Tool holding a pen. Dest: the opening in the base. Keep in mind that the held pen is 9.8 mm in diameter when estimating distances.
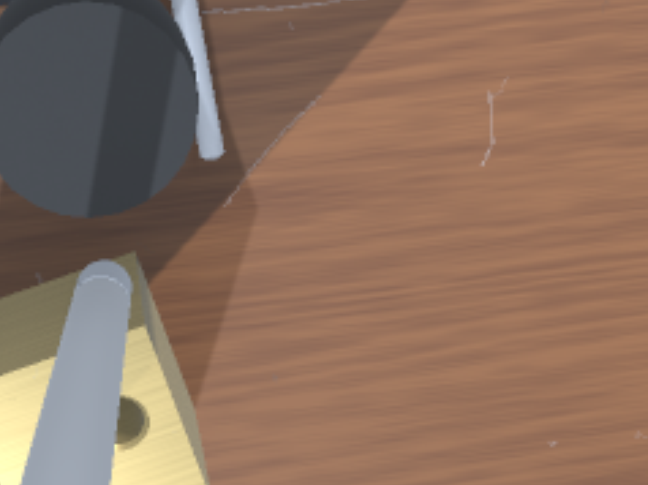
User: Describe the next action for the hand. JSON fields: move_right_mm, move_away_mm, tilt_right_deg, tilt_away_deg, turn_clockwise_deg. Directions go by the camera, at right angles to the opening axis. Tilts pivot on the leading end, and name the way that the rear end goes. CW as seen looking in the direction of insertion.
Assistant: {"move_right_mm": 1.0, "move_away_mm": 35.9, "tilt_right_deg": 4, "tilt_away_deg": 7, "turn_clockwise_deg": 0}
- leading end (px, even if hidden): (104,285)
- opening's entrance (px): (118,423)
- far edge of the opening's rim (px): (120,446)
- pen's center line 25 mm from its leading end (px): (96,327)
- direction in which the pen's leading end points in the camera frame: [0.00, -0.17, 0.99]
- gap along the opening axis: 16 mm
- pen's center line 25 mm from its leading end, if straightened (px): (108,344)
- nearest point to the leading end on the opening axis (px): (121,464)
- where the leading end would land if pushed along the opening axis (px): (102,254)
